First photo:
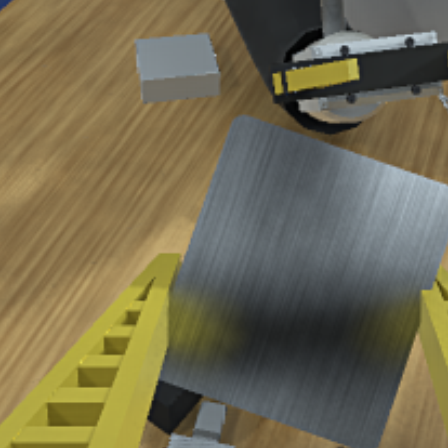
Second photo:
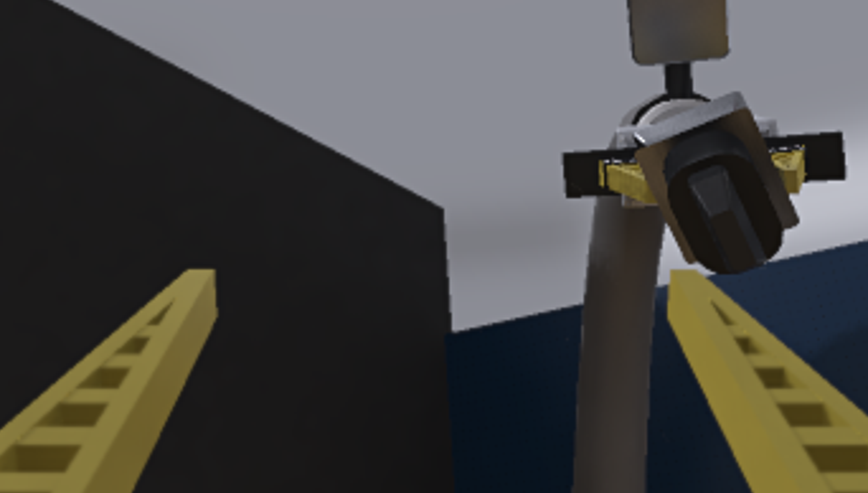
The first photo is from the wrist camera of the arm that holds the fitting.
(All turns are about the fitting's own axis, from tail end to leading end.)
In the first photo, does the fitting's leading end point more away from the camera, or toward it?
Away
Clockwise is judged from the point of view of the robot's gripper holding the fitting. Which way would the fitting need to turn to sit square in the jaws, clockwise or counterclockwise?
Counterclockwise
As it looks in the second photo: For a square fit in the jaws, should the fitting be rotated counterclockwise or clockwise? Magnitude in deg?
Clockwise, 19°
